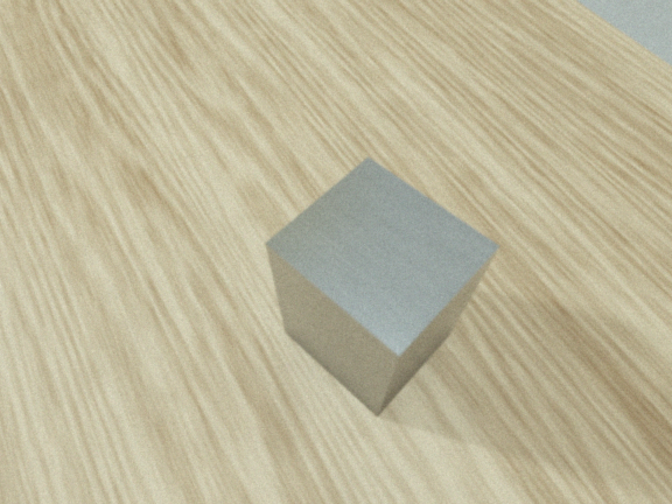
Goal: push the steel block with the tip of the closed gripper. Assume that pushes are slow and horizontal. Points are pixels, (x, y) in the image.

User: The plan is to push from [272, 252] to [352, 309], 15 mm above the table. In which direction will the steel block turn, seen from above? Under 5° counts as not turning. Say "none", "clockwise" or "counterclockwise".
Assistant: none
